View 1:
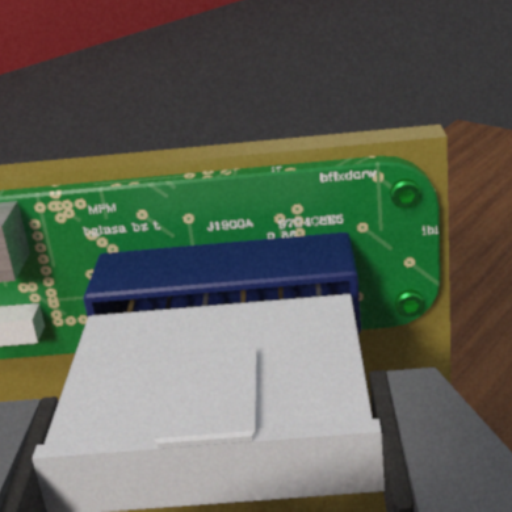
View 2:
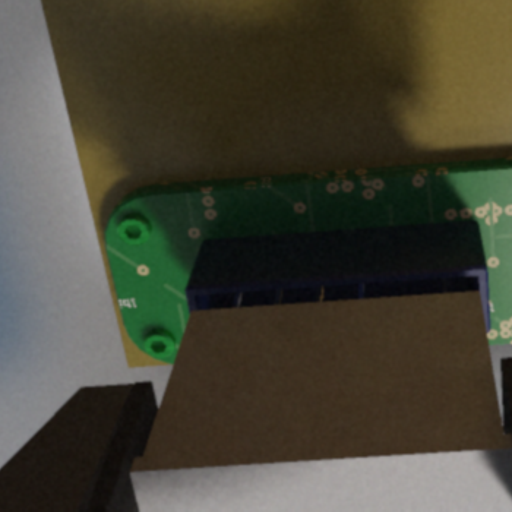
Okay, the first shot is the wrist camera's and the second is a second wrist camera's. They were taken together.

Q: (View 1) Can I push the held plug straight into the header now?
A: Yes. It's lined up and straight, so slide it straight in.
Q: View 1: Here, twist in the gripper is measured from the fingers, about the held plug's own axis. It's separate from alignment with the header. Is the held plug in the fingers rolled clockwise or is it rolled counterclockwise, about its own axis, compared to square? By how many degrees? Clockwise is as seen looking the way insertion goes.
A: 0°
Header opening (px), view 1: [223, 316]
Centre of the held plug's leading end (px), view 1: [222, 327]
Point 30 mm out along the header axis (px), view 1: [210, 469]
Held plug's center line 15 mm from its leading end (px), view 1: [216, 397]
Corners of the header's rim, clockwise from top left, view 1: [91, 302], [349, 280], [352, 329], [101, 350]
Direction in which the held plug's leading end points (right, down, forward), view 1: [0.00, -0.37, 0.93]
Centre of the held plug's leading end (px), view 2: [337, 325]
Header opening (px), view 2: [339, 312]
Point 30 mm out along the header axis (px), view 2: [325, 486]
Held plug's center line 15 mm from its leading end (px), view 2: [331, 405]
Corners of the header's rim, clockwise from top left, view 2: [193, 295], [479, 275], [481, 328], [204, 347]
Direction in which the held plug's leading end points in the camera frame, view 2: [0.00, -0.37, 0.93]
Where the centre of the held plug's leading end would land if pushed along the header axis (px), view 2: [339, 312]
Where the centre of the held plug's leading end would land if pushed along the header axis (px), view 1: [223, 316]
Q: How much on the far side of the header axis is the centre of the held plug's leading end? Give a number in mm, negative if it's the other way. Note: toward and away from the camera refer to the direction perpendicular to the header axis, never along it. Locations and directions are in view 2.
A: 0.0
